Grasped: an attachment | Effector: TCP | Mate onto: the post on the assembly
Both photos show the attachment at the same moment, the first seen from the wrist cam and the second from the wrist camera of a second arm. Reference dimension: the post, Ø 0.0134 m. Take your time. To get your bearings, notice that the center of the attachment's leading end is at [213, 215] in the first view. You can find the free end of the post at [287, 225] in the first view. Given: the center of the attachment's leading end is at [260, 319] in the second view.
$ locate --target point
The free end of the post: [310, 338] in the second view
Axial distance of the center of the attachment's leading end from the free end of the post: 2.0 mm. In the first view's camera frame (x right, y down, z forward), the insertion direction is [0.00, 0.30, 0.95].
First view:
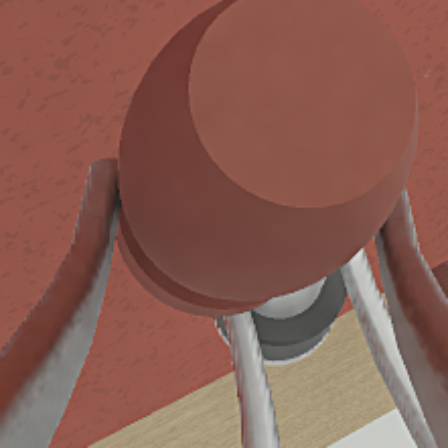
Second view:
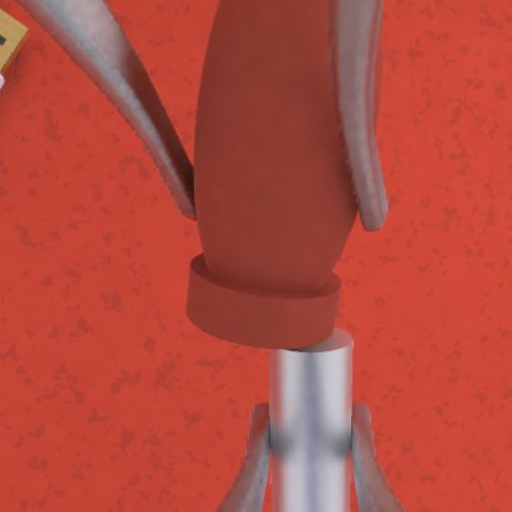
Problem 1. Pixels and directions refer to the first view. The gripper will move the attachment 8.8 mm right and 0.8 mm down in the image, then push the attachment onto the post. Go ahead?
Not yet. Tilt the attachment's tail end 9° left, pivoting on its leading end. Then make that move, and push it straight on.
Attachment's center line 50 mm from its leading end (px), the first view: [295, 103]
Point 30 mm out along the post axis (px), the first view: [296, 169]
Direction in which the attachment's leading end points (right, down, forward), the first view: [-0.15, 0.29, 0.94]
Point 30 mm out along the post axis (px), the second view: [310, 144]
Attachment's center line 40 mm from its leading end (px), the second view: [295, 61]
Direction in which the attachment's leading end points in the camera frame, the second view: [-0.15, 0.92, 0.37]
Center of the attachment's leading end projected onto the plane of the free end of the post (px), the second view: [260, 331]
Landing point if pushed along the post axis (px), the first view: [213, 218]
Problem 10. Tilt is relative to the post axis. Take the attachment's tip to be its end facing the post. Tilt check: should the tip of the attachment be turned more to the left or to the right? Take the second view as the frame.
right
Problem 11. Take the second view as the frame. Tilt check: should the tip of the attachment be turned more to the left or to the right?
right
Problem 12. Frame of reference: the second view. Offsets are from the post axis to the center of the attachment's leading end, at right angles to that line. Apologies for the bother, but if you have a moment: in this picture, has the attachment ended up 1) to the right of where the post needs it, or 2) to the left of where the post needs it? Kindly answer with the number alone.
2
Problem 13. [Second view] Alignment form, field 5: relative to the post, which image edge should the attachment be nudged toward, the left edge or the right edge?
Right edge
